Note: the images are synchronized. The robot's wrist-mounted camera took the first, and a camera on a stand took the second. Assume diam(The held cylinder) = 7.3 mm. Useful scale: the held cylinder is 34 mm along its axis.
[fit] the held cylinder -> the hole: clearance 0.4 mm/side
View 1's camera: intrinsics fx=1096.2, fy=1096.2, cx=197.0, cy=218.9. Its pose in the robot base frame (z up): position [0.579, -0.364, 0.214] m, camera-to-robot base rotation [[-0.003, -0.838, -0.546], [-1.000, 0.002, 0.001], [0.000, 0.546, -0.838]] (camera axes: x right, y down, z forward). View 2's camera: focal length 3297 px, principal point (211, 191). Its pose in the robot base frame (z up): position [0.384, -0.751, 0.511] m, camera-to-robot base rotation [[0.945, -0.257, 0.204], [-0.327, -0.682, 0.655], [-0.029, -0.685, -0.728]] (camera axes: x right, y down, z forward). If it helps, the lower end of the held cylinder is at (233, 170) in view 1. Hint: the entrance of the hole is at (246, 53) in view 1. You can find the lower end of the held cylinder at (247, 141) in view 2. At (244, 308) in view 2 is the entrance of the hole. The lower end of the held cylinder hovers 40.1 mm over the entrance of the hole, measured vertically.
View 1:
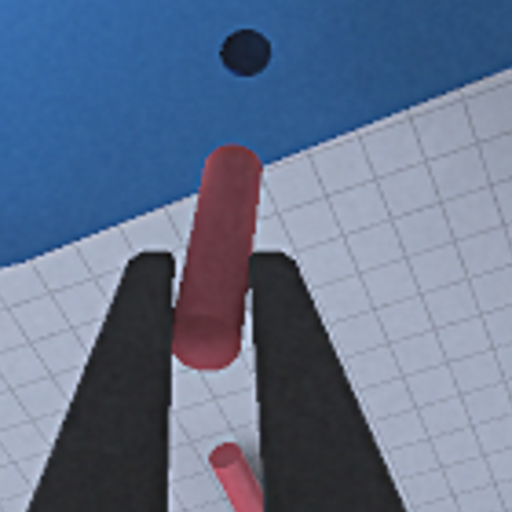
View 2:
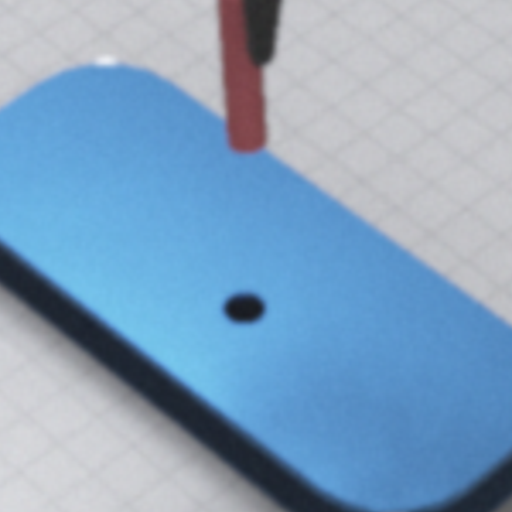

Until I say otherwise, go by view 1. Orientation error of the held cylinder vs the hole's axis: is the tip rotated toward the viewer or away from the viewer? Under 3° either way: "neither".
neither
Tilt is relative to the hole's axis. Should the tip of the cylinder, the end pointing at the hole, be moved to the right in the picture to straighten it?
No
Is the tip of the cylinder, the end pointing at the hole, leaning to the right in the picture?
Yes
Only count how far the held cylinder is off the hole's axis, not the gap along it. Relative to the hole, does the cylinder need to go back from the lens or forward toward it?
Back from the lens, 3 mm.
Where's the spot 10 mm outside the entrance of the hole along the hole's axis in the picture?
(248, 81)
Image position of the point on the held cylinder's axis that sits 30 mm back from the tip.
(208, 318)
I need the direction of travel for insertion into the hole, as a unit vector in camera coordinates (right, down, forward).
[0.00, -0.55, 0.84]
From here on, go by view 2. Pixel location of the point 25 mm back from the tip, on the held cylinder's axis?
(239, 28)
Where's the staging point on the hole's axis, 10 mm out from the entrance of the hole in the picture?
(243, 271)
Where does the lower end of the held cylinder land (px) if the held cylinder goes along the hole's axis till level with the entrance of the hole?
(252, 292)
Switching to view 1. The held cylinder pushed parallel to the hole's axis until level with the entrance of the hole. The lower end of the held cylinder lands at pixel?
(226, 38)
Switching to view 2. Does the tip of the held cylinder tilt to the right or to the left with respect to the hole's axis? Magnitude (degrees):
Right, 1.7°
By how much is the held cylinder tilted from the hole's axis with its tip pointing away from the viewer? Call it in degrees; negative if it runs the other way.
-6.1
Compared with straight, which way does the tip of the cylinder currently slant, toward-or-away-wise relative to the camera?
Toward the camera
